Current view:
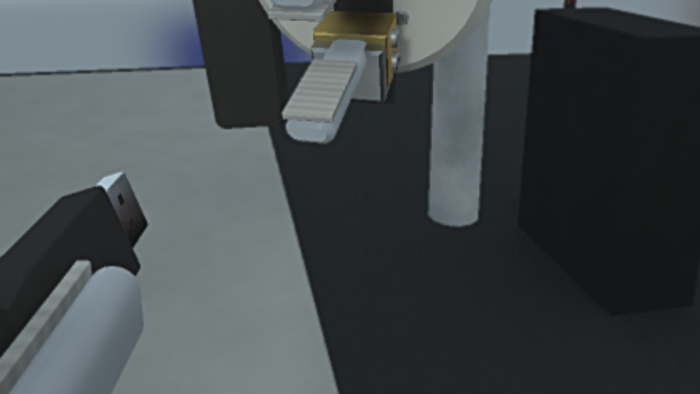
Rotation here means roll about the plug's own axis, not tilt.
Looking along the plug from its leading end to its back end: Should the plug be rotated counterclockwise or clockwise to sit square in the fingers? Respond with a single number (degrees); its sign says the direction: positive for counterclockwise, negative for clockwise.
19
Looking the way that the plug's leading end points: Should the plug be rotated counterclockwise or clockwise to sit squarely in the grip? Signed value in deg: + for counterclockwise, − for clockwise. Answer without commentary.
-19
